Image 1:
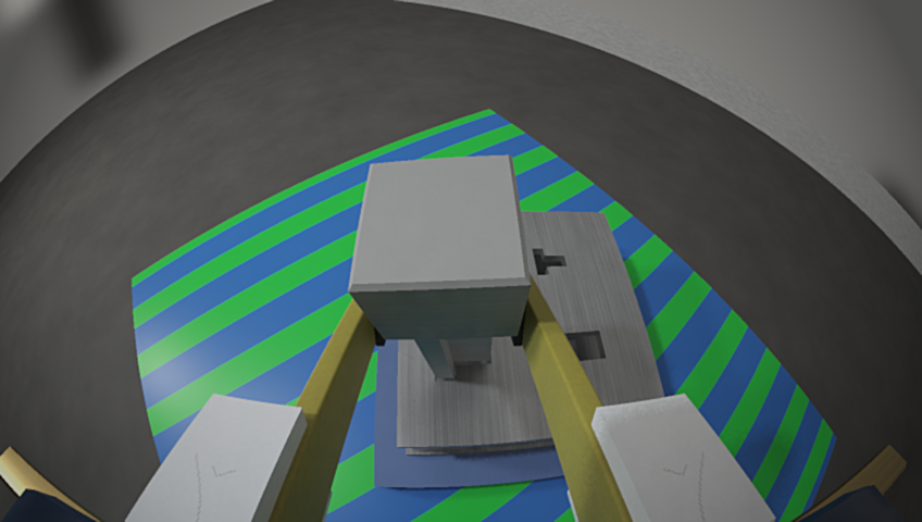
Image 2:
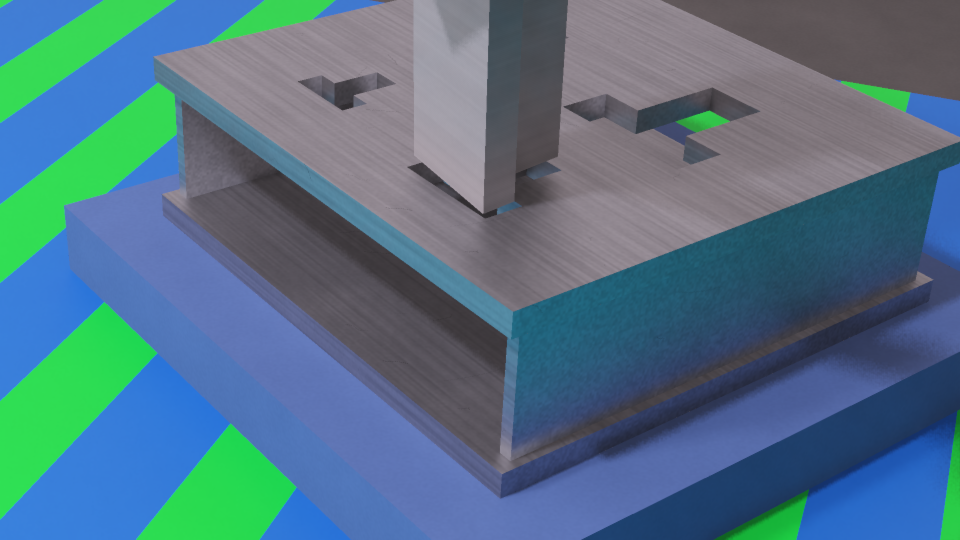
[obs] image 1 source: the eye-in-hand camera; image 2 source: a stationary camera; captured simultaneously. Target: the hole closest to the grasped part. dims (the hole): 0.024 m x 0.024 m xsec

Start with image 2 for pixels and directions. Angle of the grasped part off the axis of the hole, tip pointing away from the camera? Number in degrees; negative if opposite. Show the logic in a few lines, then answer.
If it were straight, the grasped part would be seen about 63° from end-on
It's seen about 55° from end-on
Its tail end leans 63 - 55 = 8° toward the camera, so its tip points away from the camera
=> 8
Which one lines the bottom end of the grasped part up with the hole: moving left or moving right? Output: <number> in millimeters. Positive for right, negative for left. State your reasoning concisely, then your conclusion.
Tip at [496, 164], hole at [495, 175]
Gap along the axis ≈ 2.3 mm
Pushed straight in, it lands at [496, 175]
Its miss has a component of 0.4 px right
Scale that way ≈ 5.33 px/mm
Offset = 0.4 / 5.33 = 0.1 mm
=> -0.1
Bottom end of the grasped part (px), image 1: [463, 351]
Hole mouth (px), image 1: [462, 353]
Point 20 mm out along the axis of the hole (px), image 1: [465, 334]
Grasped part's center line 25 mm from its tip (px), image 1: [459, 332]
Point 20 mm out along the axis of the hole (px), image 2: [501, 77]
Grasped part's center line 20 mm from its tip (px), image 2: [500, 72]
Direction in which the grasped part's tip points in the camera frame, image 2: [-0.02, 0.78, 0.62]
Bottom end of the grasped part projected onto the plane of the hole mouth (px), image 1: [463, 353]
